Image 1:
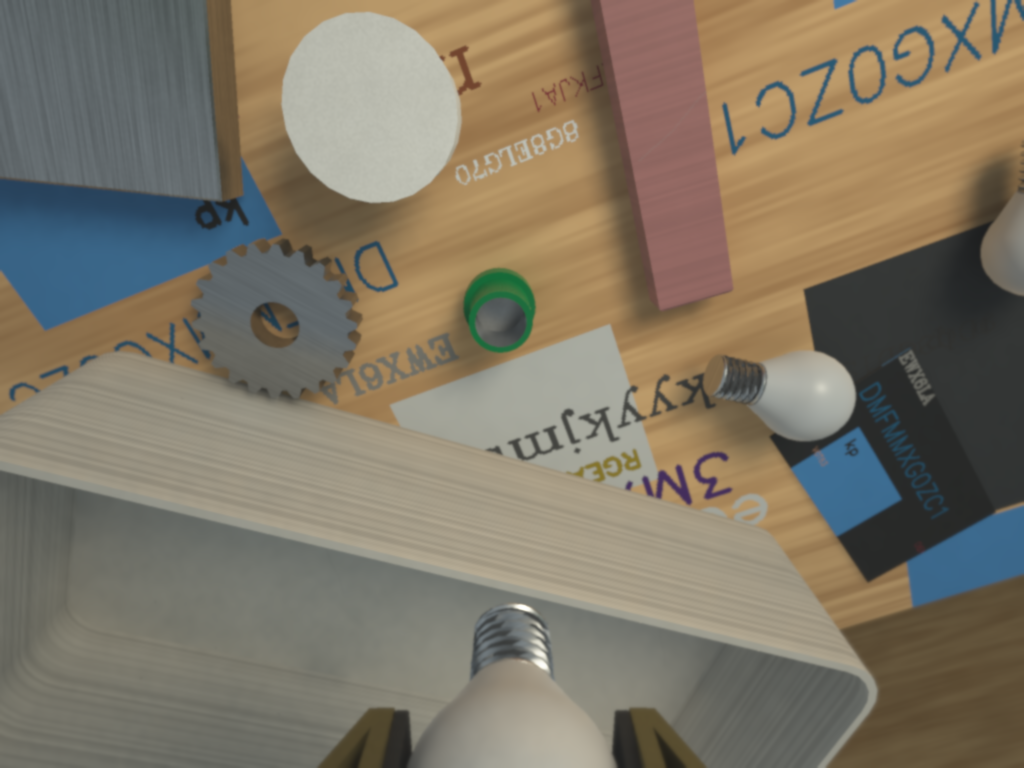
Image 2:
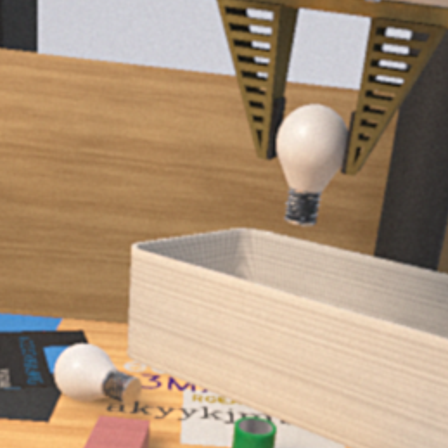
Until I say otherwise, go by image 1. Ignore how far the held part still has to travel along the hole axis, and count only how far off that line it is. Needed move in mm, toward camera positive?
32.1 mm
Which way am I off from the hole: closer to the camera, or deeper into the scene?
Deeper into the scene.
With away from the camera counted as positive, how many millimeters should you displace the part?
-32.1 mm
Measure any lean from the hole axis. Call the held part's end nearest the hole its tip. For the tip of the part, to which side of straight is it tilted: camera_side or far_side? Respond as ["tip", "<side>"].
["tip", "far_side"]
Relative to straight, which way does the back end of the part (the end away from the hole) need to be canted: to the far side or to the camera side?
Far side
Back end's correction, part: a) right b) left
a
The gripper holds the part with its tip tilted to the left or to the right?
The tip is tilted to the right.
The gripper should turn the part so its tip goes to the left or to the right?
So the tip goes to the left.
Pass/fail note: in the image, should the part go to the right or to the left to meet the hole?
To the right
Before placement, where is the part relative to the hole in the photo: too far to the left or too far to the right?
It's too far to the left.
